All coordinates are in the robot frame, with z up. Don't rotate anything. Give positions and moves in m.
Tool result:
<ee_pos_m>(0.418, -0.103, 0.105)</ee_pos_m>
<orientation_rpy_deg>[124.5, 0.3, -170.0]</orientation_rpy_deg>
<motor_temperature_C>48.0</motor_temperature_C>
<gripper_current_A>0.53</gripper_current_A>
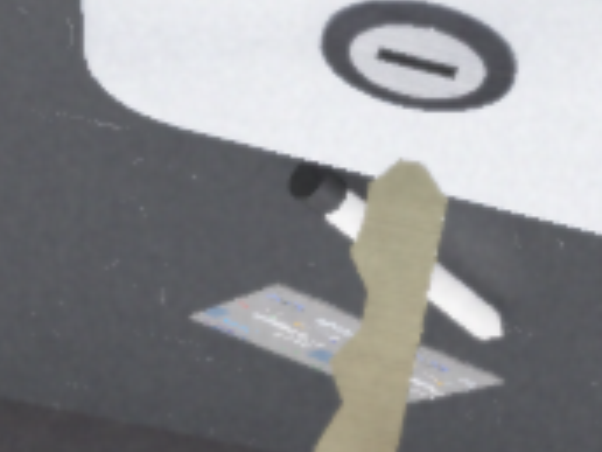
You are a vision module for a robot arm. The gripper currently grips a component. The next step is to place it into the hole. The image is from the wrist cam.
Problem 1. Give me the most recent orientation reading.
[124.5, 0.3, -170.0]

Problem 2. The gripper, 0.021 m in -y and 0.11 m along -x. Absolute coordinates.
(0.308, -0.124, 0.105)
